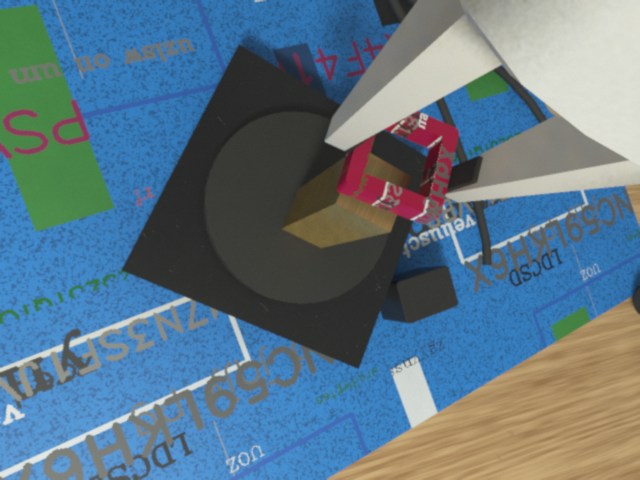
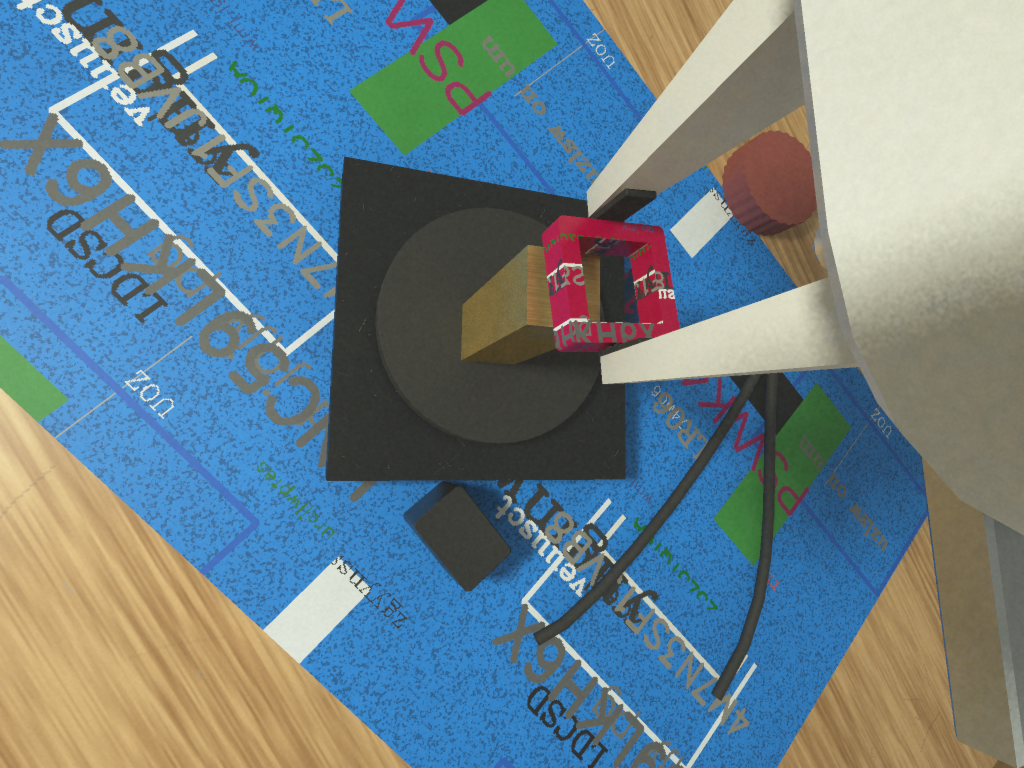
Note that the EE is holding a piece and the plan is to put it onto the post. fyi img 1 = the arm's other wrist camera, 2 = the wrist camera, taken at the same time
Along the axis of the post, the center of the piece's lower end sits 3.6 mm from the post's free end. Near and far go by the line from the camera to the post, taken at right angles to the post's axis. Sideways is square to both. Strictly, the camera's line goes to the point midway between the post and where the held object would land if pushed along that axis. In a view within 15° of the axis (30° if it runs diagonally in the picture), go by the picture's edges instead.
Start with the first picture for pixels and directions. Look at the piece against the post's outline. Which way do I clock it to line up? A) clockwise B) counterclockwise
A
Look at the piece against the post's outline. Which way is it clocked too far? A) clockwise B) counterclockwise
B
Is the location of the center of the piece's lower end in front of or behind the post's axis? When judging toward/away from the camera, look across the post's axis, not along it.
behind
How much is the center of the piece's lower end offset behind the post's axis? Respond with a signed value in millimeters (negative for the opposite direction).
+7.0
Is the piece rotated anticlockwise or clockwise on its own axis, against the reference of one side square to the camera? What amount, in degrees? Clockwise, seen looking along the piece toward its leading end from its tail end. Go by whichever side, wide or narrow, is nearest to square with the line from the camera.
32° anticlockwise
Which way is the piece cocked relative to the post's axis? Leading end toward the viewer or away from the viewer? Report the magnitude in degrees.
1° away
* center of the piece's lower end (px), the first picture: (392, 165)
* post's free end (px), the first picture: (374, 189)
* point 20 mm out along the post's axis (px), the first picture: (409, 174)
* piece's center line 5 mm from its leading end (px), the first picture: (400, 158)
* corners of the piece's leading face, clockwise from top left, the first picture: (360, 105), (445, 140), (425, 226), (335, 191)
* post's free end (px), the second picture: (564, 288)
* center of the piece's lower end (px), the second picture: (601, 293)
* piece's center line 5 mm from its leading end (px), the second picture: (613, 285)
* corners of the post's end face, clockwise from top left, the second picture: (527, 244), (600, 255), (600, 331), (526, 324)
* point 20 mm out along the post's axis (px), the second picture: (605, 264)
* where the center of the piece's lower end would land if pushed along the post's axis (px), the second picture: (594, 296)
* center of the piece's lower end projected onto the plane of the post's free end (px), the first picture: (387, 168)
